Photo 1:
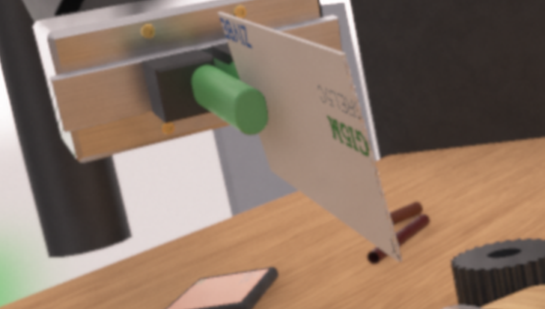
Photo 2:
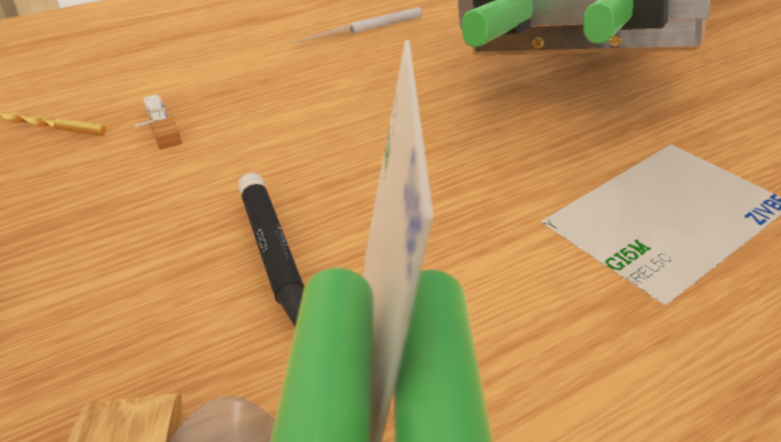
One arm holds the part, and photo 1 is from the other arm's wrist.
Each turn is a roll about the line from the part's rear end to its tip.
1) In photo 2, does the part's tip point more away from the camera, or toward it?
Away
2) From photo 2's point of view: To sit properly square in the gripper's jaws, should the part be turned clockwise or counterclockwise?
Counterclockwise
